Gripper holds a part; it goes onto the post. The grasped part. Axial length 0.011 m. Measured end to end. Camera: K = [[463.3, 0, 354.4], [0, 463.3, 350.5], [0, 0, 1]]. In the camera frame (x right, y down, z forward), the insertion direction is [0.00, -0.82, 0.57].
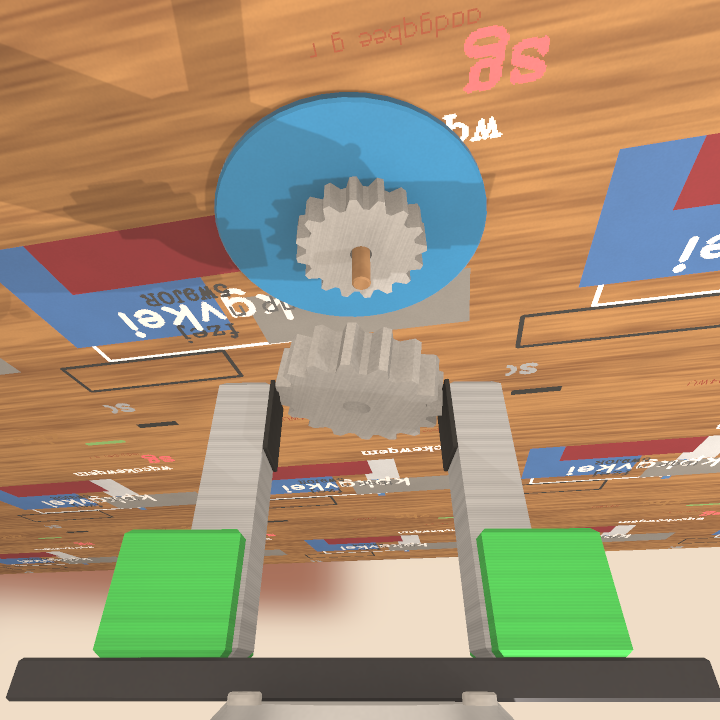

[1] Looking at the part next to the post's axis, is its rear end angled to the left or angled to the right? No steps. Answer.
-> left

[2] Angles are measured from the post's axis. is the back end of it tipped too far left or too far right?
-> left

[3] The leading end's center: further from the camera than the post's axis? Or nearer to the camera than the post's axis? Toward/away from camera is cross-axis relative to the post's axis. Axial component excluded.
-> nearer

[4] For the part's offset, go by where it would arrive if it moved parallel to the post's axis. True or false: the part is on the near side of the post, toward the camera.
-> True

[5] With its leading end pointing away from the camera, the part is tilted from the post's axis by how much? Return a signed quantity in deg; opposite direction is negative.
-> -3

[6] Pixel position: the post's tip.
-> [361, 284]

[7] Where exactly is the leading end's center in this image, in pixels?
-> [362, 369]

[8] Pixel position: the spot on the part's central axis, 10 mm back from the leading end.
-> [357, 402]

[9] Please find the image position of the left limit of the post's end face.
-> [353, 284]

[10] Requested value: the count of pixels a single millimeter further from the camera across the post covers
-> 2.2

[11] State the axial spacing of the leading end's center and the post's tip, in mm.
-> 32.7 mm

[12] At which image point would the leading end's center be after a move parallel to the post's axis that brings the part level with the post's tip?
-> [361, 280]

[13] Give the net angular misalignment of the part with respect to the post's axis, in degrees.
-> 8 deg
